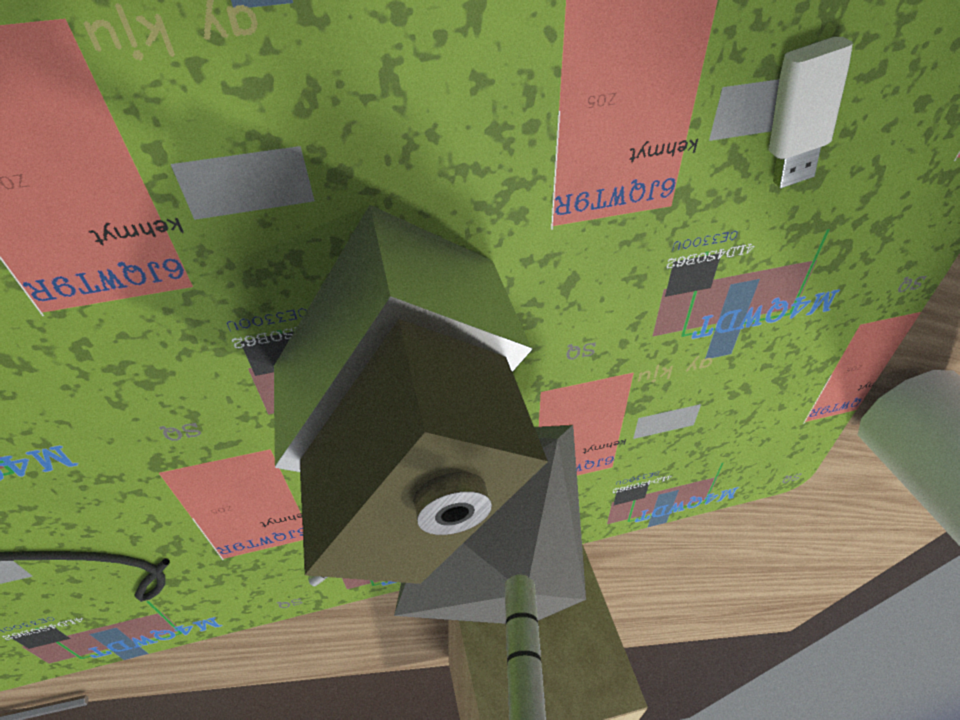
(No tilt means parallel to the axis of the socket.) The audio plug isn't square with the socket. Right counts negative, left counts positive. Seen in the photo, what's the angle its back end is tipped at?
12°
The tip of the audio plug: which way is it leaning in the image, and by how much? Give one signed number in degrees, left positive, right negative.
-12°
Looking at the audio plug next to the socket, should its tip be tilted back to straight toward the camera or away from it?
Its tip should be tilted back toward the camera.
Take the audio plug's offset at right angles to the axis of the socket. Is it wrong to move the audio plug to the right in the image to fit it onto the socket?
Yes
